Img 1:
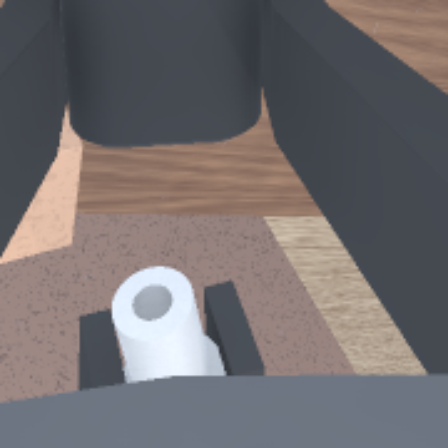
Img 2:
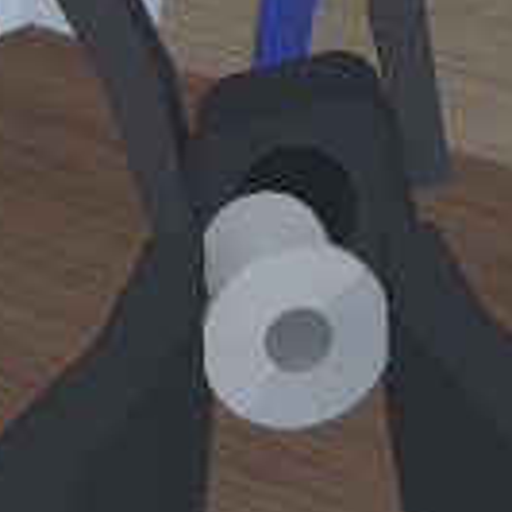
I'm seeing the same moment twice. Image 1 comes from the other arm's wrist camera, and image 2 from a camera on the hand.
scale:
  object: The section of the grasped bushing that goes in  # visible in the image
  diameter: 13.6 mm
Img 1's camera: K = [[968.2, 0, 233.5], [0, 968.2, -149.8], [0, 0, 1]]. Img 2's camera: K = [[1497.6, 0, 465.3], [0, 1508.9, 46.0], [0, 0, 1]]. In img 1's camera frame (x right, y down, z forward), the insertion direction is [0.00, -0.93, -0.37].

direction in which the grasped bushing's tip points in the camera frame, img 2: [-0.28, -0.26, 0.92]
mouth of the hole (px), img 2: x=296, y=206
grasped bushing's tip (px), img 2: x=263, y=251

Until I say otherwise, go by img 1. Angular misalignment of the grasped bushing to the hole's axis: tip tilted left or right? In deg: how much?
left, 8.2°
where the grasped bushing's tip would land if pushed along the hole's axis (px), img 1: x=144, y=133
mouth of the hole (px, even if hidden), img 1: x=161, y=106
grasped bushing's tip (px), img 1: x=152, y=302
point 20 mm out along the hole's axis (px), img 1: x=165, y=206

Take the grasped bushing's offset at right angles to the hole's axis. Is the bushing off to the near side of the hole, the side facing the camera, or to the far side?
near

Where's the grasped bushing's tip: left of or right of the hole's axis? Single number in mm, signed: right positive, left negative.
-2.8

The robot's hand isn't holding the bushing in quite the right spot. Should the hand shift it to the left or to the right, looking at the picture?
It should shift it to the right.
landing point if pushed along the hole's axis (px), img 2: x=264, y=165
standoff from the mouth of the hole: 33.8 mm

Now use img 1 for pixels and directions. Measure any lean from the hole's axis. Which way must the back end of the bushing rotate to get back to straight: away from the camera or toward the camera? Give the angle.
Toward the camera, 5.5°

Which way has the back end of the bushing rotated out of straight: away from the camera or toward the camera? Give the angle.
Away from the camera, 5.5°
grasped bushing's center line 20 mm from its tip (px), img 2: x=295, y=332
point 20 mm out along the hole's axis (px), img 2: x=299, y=257
